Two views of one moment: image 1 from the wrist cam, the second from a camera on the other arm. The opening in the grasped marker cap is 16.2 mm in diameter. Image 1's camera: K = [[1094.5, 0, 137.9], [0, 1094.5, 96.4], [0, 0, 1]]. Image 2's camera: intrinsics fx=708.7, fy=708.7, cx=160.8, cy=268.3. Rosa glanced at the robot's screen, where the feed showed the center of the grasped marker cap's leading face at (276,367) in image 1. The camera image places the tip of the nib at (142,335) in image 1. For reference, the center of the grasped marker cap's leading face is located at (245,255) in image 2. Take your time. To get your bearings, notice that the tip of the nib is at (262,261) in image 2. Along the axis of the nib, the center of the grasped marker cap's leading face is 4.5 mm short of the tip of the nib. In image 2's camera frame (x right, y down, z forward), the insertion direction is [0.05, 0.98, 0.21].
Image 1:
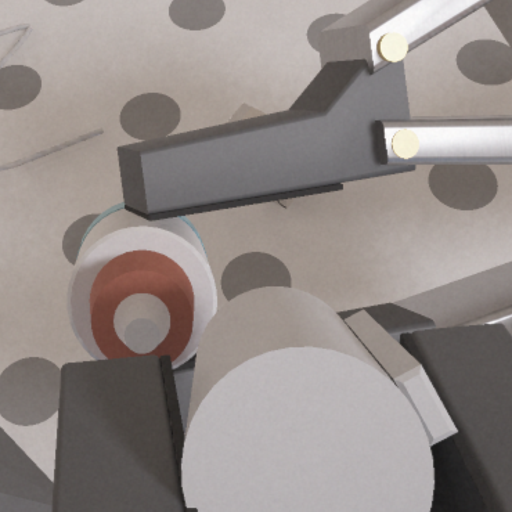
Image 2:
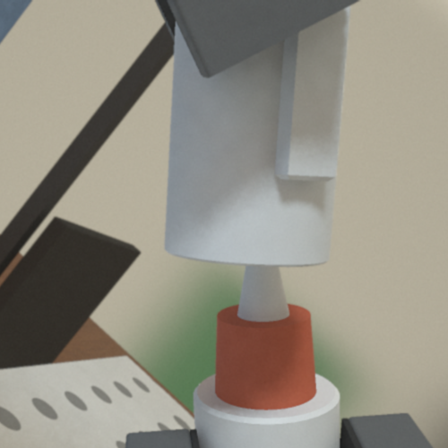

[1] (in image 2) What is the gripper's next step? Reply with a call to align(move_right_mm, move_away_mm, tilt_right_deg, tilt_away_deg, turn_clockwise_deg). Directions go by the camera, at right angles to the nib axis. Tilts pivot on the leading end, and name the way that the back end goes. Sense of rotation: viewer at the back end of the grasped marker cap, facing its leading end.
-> align(2.1, 16.6, -5, -4, 0)
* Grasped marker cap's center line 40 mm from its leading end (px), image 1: (299,449)
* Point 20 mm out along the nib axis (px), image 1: (142,381)
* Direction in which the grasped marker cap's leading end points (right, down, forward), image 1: [0.08, 0.07, 0.99]
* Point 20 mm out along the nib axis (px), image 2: (258,121)
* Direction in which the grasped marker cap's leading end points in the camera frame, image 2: [-0.05, 0.99, 0.15]
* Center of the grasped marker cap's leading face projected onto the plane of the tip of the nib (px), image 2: (246,290)
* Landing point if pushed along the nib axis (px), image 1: (272,358)

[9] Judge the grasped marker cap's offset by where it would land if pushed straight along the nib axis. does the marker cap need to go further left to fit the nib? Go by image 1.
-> yes
